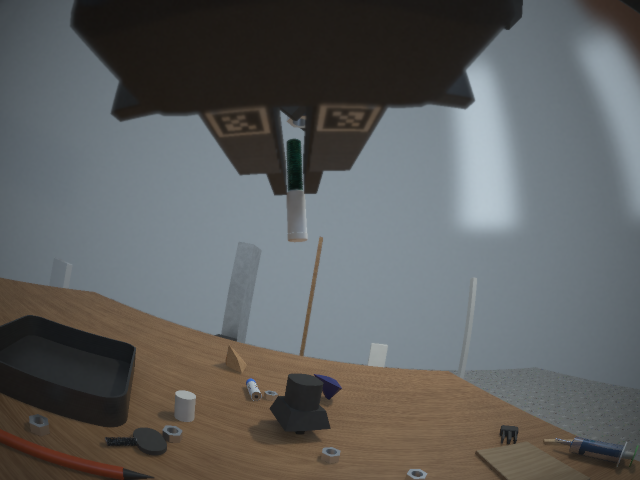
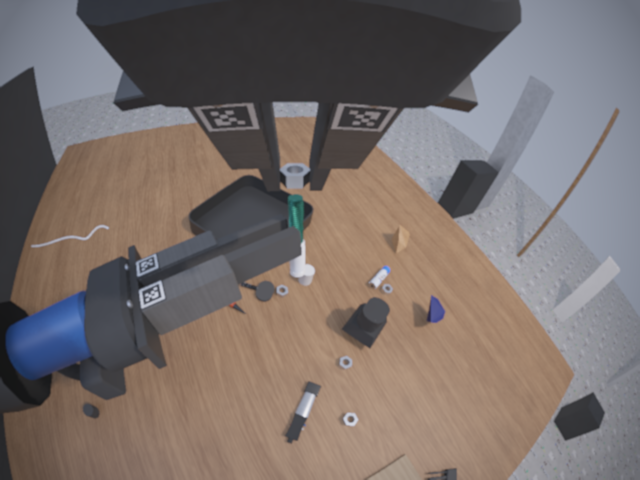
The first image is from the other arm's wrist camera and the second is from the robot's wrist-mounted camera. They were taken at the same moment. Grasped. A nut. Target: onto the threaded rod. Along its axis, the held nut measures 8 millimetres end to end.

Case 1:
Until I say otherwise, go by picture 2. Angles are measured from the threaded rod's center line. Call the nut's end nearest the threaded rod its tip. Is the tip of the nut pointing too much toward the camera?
No
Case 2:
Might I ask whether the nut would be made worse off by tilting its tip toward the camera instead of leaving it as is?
No
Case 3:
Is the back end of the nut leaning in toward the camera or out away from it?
toward
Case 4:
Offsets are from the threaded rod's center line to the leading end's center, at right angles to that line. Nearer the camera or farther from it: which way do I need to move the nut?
Farther from it.
